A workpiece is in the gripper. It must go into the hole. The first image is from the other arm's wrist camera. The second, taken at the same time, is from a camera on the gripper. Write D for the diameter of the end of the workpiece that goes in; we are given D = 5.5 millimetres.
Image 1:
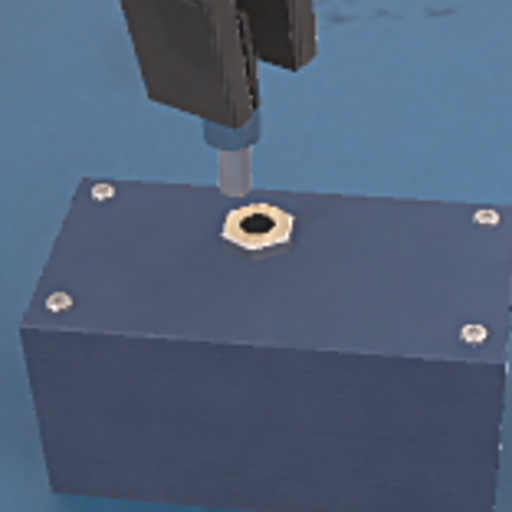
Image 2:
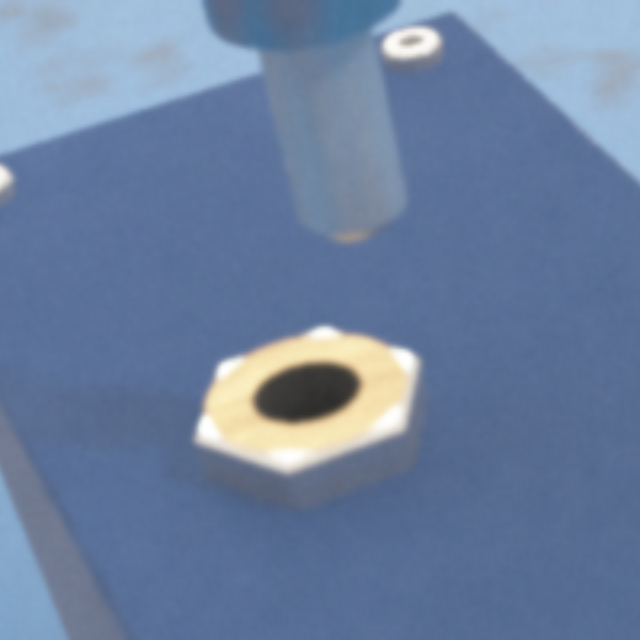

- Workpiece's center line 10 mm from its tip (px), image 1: (232, 139)
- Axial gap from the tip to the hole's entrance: 9.8 mm
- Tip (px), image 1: (236, 190)
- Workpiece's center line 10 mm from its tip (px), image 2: (311, 24)
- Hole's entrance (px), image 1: (257, 224)
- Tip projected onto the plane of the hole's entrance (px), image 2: (393, 387)
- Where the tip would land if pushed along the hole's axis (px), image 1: (239, 238)
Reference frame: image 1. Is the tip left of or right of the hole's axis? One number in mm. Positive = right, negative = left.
-3.2
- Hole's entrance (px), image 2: (306, 392)
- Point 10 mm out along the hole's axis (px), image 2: (262, 223)
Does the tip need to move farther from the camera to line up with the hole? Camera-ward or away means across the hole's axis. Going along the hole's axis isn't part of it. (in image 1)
Yes
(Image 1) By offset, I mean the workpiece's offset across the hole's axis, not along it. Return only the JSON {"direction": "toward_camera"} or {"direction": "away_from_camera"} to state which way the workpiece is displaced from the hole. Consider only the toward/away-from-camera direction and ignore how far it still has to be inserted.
{"direction": "toward_camera"}
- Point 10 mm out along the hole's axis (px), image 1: (254, 176)
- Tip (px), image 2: (355, 220)
